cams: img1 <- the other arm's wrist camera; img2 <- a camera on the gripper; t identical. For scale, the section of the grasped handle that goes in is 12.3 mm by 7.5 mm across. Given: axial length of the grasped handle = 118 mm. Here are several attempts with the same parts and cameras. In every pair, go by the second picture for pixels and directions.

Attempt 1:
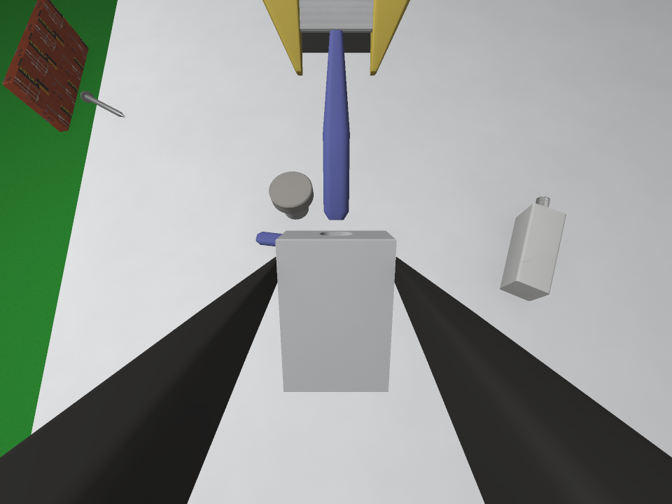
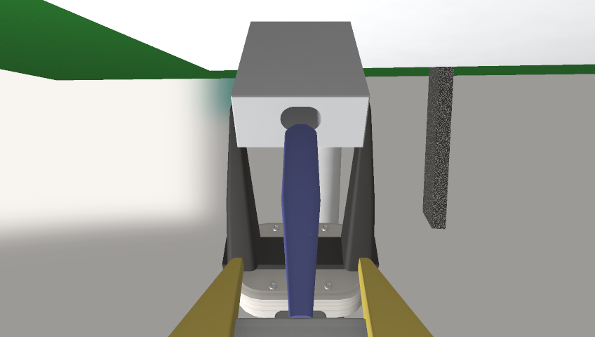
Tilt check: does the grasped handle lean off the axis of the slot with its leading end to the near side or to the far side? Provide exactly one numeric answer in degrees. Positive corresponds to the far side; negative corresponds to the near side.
0

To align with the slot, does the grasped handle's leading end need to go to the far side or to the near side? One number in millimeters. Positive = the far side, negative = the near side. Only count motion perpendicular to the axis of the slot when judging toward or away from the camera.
0.0

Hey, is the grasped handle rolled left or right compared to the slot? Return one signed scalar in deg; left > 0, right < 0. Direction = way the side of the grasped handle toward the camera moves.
0

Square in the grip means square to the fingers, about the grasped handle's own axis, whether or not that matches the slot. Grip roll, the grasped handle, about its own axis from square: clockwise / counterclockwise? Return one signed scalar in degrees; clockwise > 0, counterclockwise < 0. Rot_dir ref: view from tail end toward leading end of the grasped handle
0
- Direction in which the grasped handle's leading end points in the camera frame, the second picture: [0.00, -0.65, 0.76]

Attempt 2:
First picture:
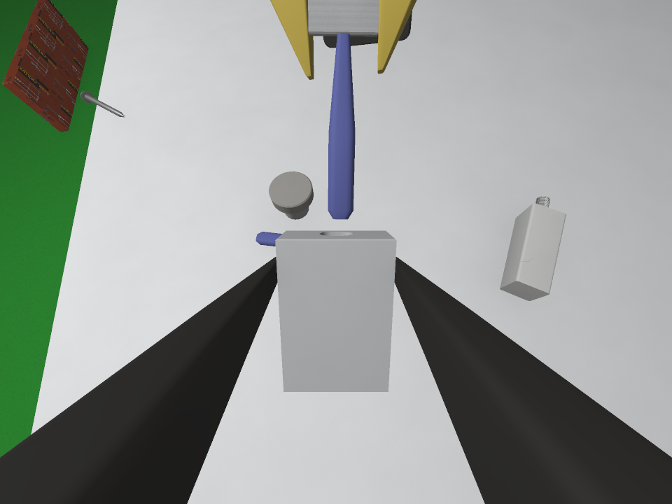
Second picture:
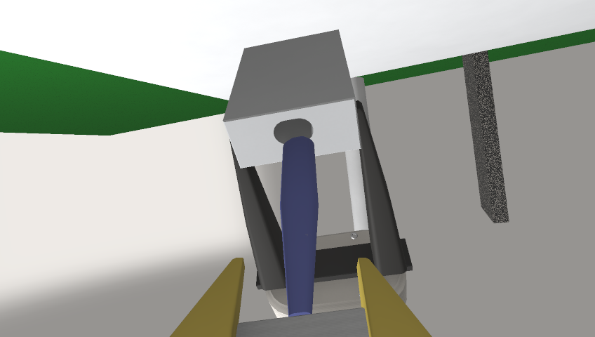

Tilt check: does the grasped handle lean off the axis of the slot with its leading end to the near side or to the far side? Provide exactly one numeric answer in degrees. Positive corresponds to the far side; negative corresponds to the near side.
+3

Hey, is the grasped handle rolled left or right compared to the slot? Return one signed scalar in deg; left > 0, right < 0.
0

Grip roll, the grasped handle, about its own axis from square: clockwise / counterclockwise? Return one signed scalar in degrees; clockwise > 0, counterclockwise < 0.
-11
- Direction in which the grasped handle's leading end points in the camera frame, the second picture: [-0.01, -0.58, 0.81]

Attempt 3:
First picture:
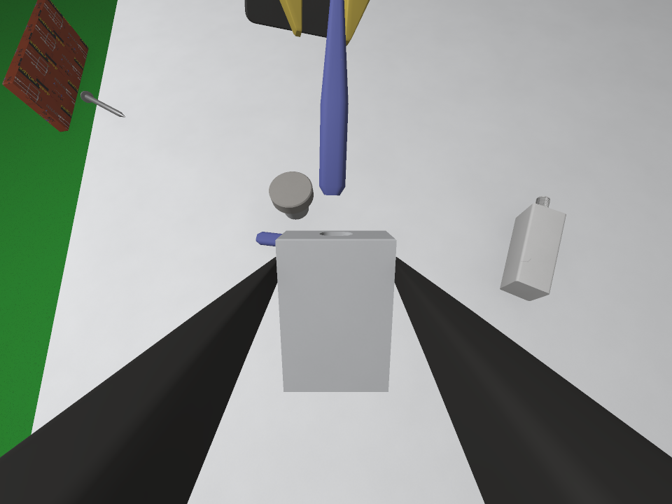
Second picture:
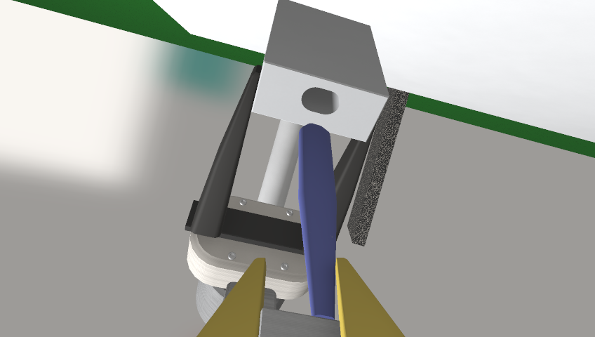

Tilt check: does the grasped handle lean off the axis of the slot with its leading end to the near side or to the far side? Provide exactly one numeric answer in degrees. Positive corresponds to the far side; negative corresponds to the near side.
0

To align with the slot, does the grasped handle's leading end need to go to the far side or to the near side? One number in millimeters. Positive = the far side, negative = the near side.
-1.2

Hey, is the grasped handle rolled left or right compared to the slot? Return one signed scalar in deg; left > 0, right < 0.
-3

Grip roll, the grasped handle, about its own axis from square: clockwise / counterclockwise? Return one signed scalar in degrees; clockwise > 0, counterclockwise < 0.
+19
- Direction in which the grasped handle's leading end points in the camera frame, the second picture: [0.00, -0.65, 0.76]

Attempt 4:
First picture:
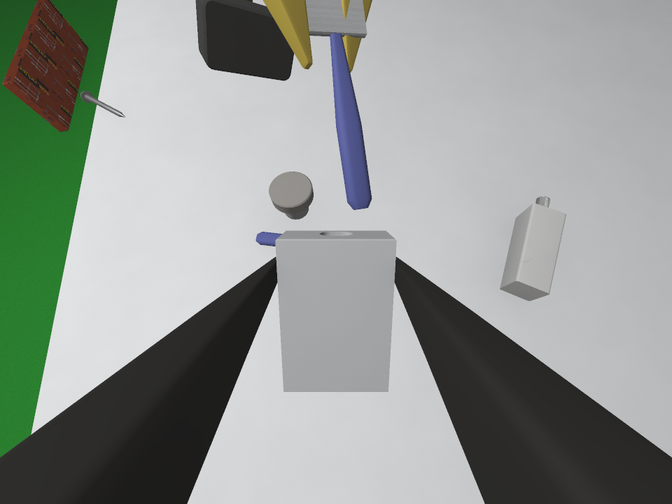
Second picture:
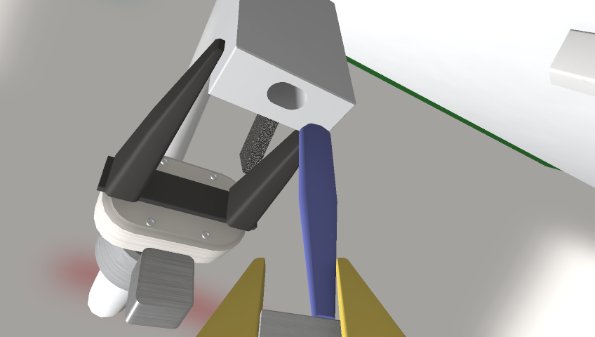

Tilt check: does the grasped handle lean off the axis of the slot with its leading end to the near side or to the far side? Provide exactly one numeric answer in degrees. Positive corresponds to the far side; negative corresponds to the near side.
+11

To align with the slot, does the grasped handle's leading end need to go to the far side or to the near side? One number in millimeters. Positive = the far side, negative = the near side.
-7.0

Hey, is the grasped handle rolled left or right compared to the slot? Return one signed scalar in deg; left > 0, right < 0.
+17

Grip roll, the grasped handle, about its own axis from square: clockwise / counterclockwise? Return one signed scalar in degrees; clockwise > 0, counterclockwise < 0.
+15
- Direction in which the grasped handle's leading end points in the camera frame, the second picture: [0.00, -0.65, 0.76]

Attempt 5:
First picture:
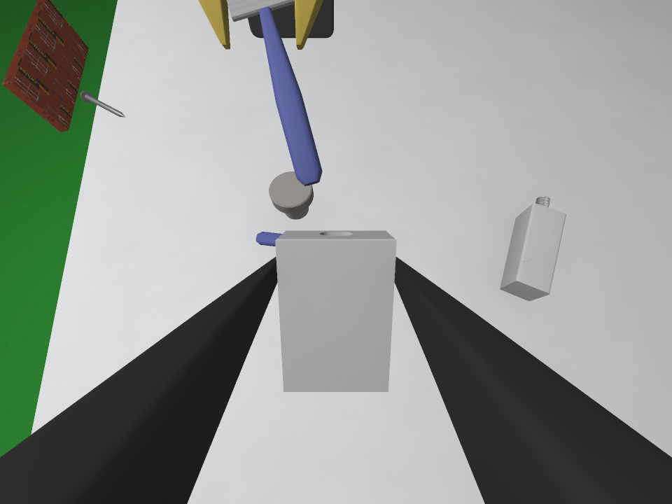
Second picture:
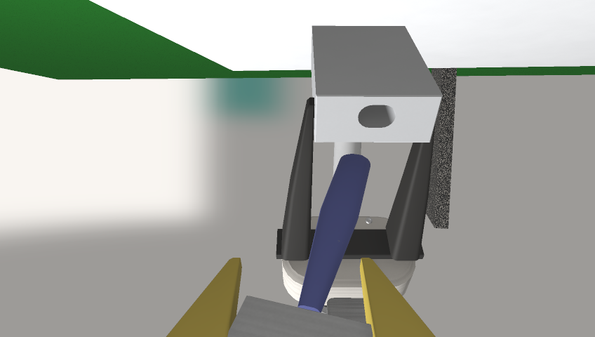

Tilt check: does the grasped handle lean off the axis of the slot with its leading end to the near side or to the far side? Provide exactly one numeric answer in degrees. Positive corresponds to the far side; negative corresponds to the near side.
+15

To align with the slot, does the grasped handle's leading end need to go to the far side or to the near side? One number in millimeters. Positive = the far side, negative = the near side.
-1.4

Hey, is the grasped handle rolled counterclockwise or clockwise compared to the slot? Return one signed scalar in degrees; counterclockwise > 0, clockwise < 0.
0

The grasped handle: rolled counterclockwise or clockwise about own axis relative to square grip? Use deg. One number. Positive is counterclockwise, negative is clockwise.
-1
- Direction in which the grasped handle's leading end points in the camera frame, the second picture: [0.26, -0.47, 0.84]
